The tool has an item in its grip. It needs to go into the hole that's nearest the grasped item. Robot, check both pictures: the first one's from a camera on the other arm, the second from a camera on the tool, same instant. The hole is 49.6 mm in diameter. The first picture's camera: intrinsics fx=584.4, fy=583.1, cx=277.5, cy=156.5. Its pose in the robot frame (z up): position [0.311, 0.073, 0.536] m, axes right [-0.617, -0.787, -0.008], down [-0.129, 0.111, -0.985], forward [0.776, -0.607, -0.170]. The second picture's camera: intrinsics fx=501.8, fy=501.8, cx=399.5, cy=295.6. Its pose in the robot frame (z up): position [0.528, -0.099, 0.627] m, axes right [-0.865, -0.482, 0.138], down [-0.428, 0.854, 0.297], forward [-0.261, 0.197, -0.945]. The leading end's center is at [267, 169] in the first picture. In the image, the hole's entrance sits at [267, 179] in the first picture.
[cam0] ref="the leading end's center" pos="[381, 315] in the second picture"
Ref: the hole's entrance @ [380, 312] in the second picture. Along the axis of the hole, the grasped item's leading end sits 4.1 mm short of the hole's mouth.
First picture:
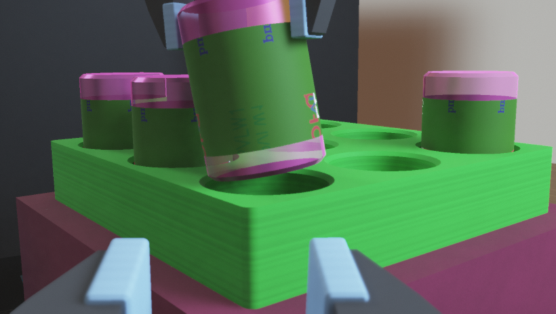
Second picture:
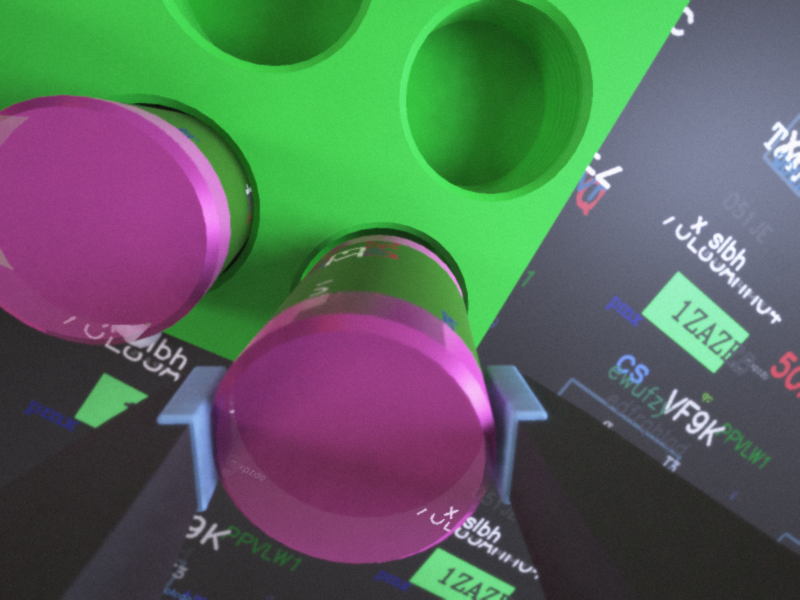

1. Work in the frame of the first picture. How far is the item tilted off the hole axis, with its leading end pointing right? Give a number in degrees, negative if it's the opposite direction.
10

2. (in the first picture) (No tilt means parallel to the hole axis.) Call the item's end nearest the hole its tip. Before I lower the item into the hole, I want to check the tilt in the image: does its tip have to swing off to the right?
No

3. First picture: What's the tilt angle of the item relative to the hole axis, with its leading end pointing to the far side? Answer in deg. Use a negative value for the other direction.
-4

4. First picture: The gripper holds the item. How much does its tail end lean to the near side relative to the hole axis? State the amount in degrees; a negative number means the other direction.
-4

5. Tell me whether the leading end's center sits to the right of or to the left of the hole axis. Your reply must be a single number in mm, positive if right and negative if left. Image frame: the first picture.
0
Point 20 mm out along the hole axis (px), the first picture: [266, 129]
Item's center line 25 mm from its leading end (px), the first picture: [256, 107]
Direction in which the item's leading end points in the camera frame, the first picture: [0.18, 0.98, 0.10]
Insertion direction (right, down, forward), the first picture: [0.01, 0.99, 0.17]
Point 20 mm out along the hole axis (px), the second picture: [387, 338]
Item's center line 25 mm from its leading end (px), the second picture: [373, 351]
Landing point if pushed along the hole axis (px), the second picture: [380, 310]
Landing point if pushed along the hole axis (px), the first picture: [267, 179]
